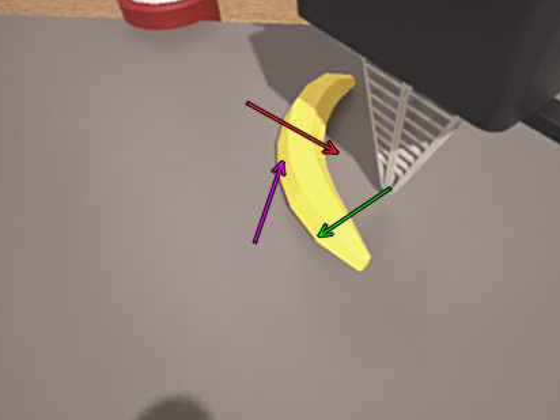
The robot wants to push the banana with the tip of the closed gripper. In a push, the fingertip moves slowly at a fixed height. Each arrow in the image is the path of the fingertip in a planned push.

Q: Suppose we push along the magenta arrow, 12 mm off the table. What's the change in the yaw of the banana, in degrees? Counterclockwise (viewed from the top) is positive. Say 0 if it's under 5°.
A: 0
